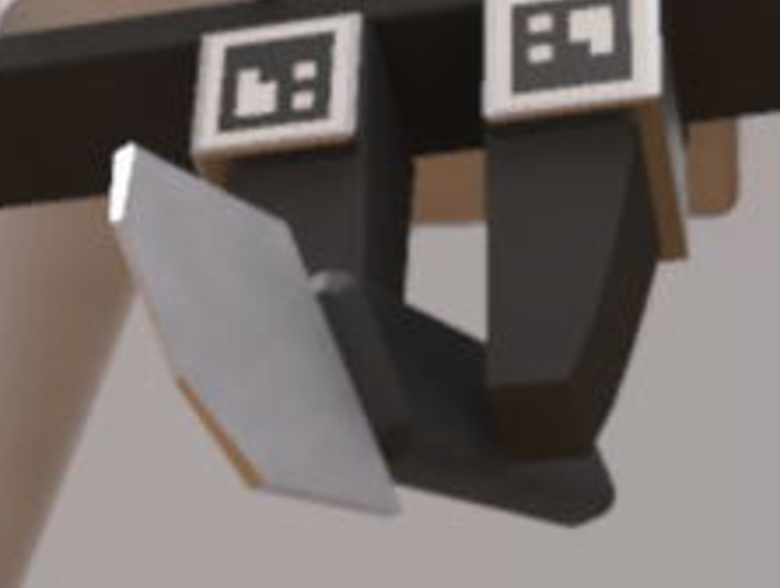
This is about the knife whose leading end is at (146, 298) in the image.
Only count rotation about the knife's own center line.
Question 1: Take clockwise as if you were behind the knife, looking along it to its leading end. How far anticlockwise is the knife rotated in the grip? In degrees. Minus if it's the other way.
-19
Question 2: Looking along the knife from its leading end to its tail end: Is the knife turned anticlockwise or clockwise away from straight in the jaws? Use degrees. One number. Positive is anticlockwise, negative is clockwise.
19
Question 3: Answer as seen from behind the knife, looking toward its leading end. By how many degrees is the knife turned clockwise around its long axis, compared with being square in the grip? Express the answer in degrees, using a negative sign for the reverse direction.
19
